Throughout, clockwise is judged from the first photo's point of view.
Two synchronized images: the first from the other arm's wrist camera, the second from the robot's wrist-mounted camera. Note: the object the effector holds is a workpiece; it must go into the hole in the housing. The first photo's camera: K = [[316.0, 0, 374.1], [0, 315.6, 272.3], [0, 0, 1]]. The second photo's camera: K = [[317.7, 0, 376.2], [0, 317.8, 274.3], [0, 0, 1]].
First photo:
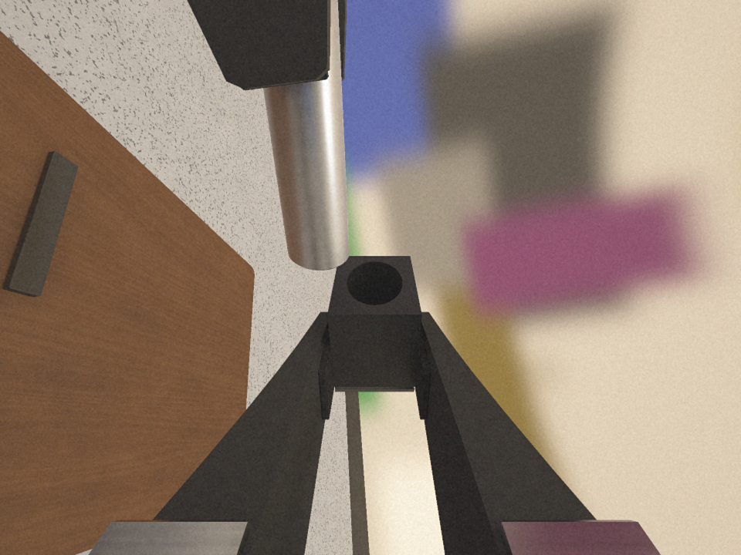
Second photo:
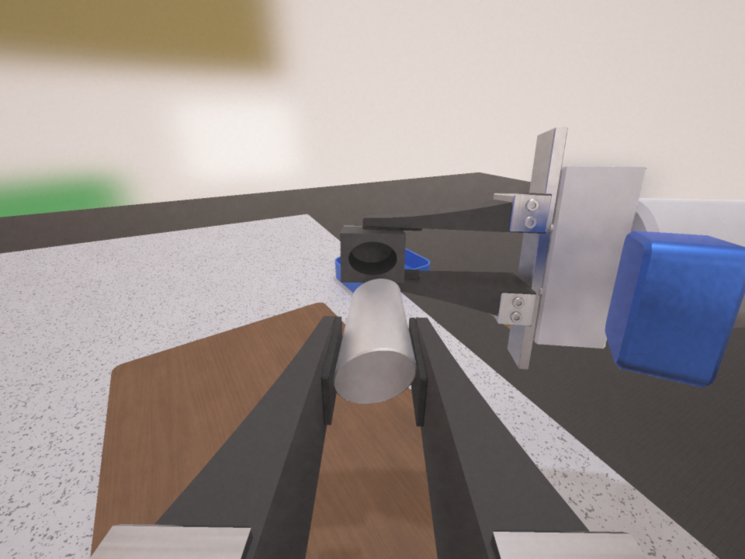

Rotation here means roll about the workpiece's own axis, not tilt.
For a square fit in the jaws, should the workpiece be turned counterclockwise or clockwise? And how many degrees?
20.7° clockwise
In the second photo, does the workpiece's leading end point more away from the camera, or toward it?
away
